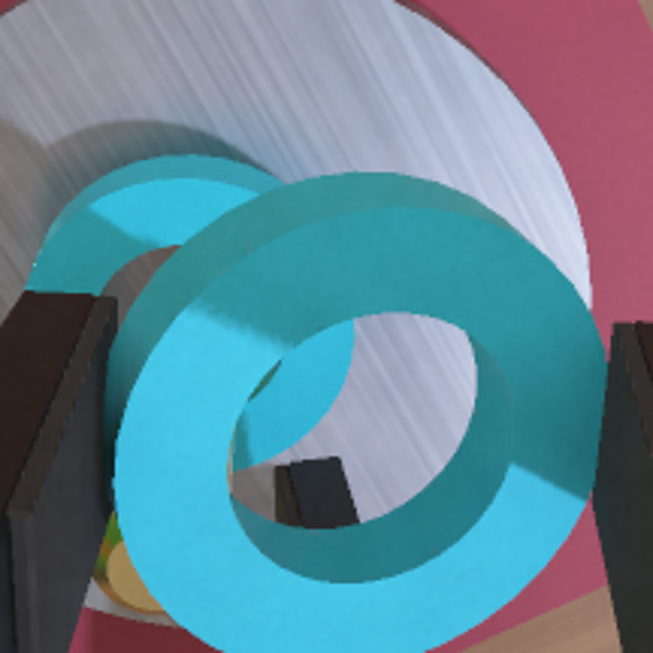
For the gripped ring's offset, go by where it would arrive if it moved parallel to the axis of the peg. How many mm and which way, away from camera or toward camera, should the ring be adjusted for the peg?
25 mm away from the camera.
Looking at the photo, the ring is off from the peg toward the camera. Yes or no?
Yes
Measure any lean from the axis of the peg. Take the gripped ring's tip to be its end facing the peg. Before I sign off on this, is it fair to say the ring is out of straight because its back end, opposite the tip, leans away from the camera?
No
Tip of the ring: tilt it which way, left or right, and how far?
15° to the right
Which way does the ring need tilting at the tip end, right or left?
Right
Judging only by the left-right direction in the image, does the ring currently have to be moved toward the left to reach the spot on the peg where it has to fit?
Yes
